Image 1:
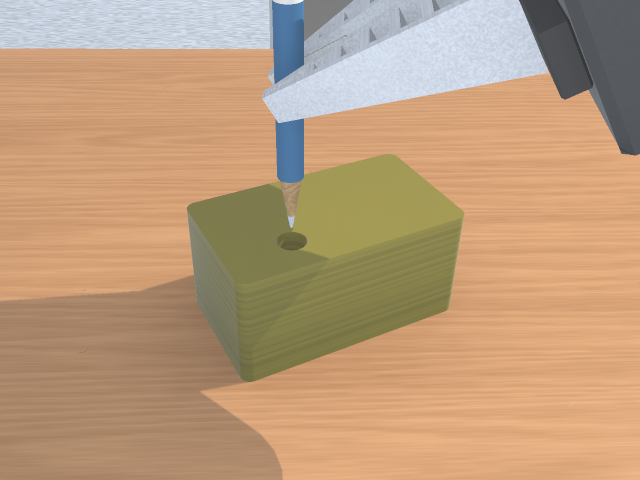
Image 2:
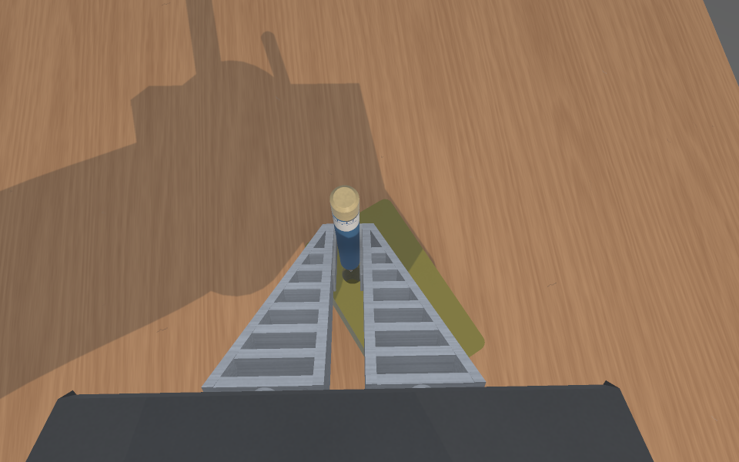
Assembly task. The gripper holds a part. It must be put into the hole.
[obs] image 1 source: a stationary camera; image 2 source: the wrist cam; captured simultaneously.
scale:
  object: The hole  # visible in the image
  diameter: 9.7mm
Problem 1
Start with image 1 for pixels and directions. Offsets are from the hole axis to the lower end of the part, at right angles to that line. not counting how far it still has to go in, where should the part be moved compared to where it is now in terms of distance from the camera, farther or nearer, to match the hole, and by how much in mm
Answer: farther, 0.7 mm
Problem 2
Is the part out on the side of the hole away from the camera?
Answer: No
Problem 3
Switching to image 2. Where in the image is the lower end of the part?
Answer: [351, 270]
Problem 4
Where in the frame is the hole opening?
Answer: [352, 273]
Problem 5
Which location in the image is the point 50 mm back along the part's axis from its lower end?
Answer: [348, 238]
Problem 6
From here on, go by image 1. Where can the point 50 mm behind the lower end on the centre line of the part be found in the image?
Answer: [289, 74]
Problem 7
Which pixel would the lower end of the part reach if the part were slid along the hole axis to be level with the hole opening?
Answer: [291, 242]
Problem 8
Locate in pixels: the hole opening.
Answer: [291, 241]
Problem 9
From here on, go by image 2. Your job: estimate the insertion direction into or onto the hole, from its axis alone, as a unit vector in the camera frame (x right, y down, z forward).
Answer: [-0.04, 0.30, 0.95]
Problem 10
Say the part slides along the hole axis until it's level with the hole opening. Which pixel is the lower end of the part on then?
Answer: [351, 273]
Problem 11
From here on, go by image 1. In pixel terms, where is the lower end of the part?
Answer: [291, 226]
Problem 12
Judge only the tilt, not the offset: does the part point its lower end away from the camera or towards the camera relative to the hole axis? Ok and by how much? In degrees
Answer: Away, 1 degree
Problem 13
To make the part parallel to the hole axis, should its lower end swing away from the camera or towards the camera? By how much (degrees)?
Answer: Towards, 1 degree
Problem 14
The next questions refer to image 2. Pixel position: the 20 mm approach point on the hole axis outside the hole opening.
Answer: [352, 263]
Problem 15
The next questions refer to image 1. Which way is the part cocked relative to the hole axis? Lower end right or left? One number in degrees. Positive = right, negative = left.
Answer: 0
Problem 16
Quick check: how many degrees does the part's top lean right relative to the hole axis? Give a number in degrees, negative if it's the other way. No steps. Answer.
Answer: 0
